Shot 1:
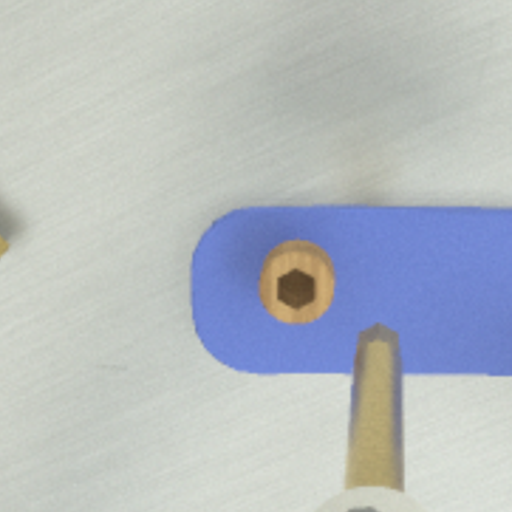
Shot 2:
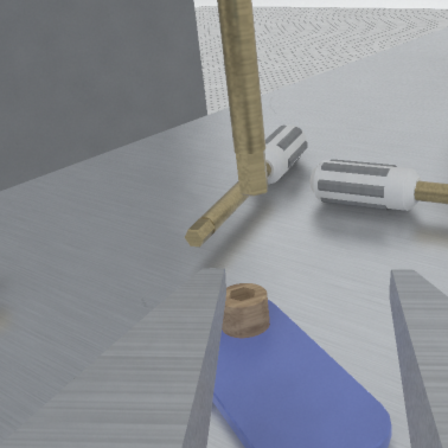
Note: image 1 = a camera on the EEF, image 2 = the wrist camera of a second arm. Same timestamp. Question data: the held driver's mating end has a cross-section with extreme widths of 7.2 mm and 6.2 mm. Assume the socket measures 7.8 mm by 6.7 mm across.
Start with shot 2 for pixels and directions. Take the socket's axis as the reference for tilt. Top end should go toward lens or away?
toward
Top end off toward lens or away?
away
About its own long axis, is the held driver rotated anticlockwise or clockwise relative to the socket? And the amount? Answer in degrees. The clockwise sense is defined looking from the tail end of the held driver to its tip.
0.0 deg
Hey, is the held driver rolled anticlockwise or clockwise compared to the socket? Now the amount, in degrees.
0.0 deg
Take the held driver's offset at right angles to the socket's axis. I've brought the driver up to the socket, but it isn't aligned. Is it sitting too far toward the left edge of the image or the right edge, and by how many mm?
The right edge, 5.6 mm
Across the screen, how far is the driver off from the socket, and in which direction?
5.6 mm to the right
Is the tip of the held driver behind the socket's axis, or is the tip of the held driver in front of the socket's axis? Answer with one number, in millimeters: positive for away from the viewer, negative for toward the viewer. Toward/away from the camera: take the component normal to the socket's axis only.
-12.4
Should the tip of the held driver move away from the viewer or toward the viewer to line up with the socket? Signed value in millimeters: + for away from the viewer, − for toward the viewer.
12.4
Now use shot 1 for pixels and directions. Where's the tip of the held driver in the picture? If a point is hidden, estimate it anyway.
[378, 343]
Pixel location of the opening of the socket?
[296, 289]
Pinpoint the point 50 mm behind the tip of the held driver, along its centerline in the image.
[374, 471]
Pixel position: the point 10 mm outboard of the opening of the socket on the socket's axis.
[294, 305]
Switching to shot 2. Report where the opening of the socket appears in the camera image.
[242, 293]
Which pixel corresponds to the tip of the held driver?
[254, 191]
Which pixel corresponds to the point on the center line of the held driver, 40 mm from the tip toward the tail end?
[235, 9]
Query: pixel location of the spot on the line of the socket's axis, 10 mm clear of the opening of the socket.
[238, 260]
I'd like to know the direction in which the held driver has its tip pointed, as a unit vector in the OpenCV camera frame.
[0.10, 0.90, 0.41]
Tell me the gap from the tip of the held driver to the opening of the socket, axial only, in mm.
33.0 mm
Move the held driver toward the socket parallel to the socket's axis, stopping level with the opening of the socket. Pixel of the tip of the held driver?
[266, 315]
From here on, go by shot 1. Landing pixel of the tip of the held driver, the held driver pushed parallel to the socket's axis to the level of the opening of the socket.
[374, 285]
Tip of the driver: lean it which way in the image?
Left
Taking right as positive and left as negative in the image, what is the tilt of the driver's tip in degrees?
1.6°
